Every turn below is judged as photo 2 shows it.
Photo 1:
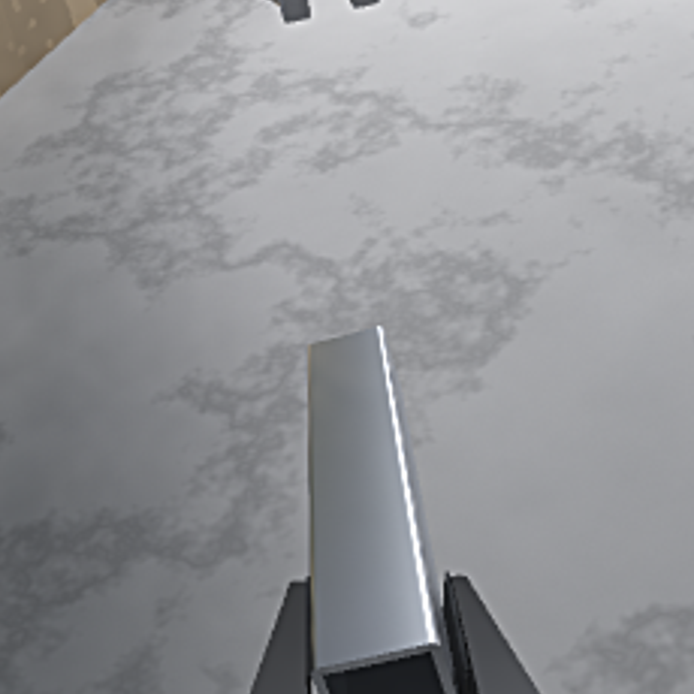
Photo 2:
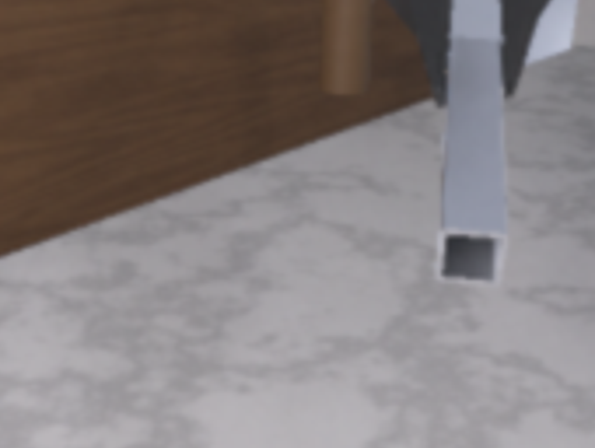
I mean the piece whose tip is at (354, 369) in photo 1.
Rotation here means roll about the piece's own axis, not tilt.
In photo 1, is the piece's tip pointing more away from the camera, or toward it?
Away
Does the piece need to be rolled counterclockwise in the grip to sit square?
Yes
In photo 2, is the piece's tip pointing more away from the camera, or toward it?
Toward
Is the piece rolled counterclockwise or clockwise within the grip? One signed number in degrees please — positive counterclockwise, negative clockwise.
-15
